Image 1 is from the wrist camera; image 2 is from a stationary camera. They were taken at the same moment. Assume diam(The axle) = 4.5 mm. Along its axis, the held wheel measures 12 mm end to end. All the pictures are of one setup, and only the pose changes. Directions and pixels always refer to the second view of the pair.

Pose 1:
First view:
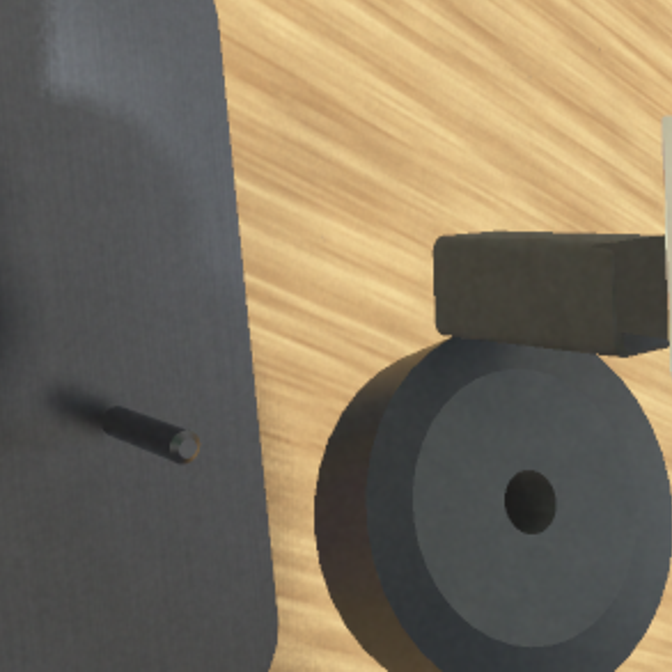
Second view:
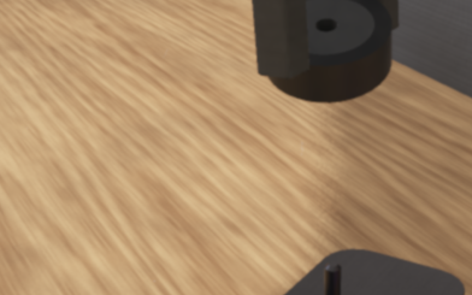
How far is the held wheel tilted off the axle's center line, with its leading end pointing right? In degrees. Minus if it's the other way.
3
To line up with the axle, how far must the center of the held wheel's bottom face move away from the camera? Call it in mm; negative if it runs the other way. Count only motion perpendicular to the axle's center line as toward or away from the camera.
4
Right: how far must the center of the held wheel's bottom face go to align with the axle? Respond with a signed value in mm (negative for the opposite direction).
2
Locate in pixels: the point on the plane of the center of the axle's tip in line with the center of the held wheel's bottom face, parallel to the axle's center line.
(325, 270)

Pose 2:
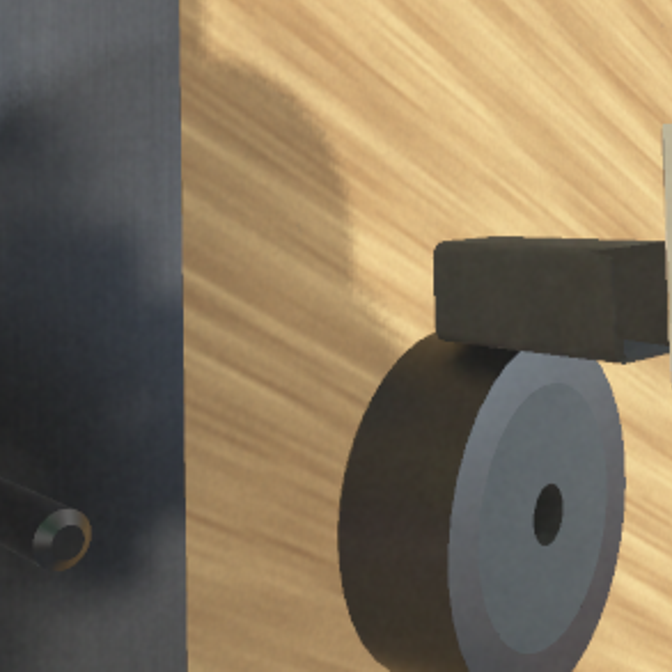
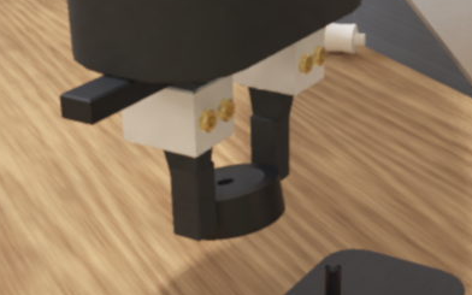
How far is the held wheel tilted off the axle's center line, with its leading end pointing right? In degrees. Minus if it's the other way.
10
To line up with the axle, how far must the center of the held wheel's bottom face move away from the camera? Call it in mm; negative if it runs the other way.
-21
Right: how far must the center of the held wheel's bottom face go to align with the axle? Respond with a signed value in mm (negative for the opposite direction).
28
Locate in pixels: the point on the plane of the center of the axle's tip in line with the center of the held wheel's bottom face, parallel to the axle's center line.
(233, 229)

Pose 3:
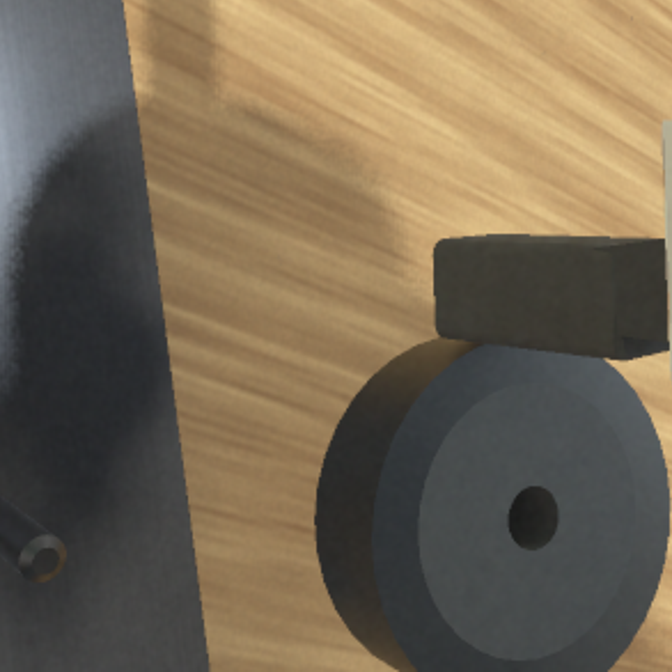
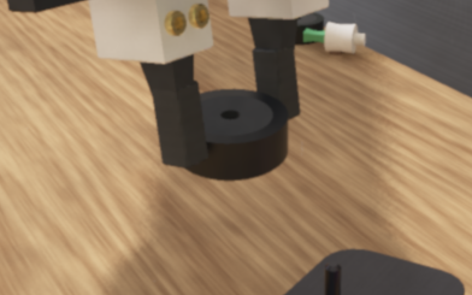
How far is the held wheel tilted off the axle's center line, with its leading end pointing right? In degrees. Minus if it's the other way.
-1
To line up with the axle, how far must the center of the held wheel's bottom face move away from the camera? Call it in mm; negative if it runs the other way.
-14
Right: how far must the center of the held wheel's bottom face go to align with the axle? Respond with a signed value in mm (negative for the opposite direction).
27
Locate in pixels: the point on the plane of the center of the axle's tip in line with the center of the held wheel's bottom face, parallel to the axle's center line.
(234, 239)

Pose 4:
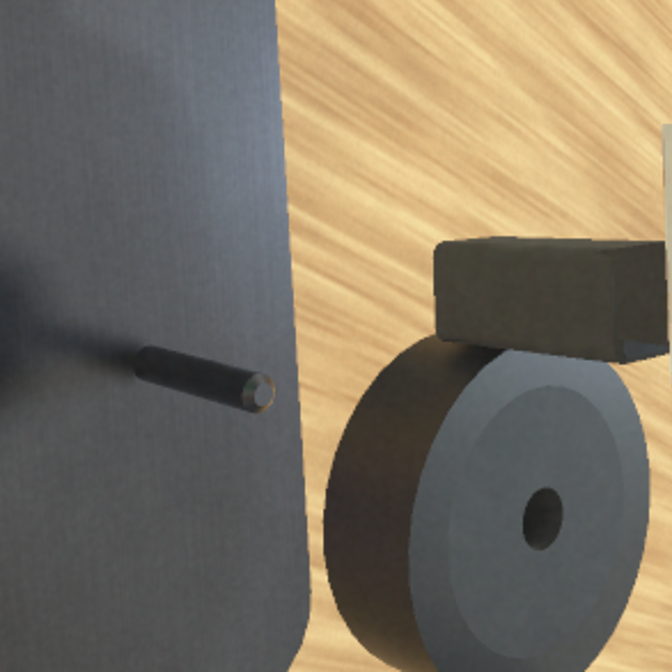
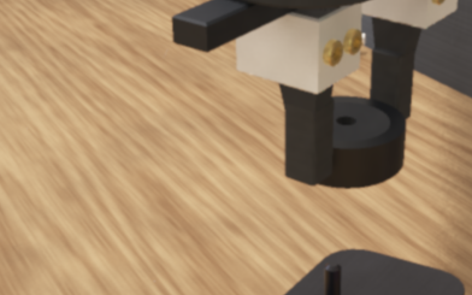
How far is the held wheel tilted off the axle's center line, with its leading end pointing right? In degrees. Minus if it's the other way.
-1
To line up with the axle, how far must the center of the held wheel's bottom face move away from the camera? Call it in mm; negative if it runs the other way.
-3
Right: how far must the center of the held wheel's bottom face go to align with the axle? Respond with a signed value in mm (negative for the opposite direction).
-3
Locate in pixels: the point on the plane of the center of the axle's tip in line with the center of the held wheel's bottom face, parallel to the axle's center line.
(342, 258)

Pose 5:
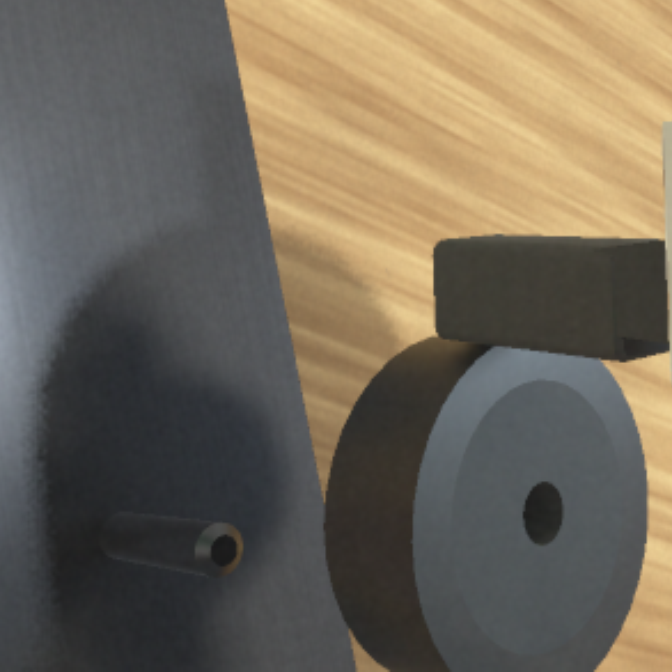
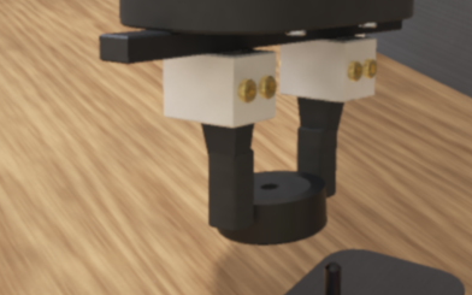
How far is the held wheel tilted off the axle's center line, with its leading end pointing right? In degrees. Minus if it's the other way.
3
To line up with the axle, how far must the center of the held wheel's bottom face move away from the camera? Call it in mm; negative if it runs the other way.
-12
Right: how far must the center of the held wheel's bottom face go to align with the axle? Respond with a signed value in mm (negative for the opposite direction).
17
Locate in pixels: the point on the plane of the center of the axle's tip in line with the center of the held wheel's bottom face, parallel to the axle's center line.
(272, 243)
